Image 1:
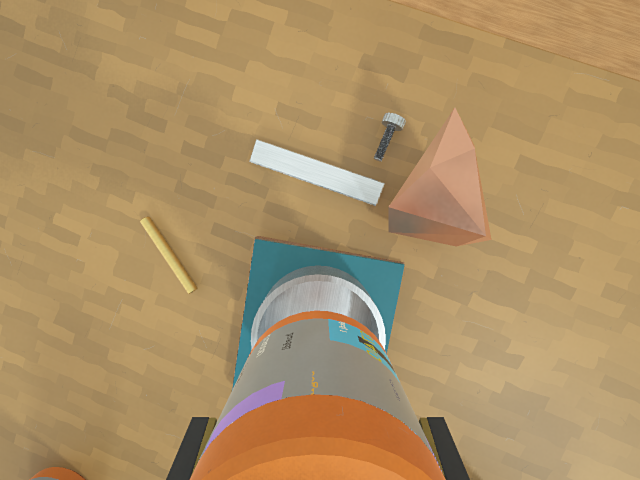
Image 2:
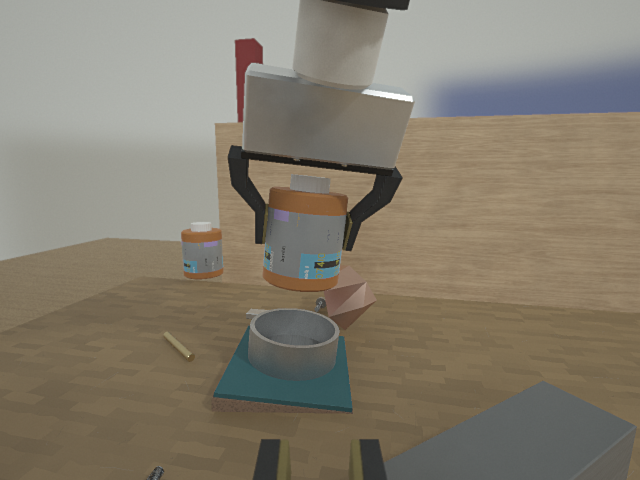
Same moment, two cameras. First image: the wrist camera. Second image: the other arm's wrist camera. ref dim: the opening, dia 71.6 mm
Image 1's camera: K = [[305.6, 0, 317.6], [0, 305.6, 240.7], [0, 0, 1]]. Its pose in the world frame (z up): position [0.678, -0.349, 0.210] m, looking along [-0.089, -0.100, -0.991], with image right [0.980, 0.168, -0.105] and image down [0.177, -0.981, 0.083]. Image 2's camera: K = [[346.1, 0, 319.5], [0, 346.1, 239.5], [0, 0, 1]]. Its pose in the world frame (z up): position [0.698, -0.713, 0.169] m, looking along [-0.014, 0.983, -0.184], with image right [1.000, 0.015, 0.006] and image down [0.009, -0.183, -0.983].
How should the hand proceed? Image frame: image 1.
It's lined up and straight, so slide it straight in.
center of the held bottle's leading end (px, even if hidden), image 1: [318, 380]
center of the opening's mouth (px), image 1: [318, 340]
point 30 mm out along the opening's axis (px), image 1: [318, 366]
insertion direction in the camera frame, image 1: [0.00, -0.10, 0.99]
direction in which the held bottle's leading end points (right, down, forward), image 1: [0.00, -0.11, 0.99]
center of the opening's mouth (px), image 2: [295, 325]
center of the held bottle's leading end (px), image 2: [300, 279]
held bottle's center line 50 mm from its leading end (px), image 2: [306, 223]
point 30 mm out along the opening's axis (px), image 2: [298, 293]
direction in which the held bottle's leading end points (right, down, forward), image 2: [-0.11, 0.98, 0.19]
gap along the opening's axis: 42.7 mm
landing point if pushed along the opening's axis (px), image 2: [295, 325]
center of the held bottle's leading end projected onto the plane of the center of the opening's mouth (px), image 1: [318, 339]
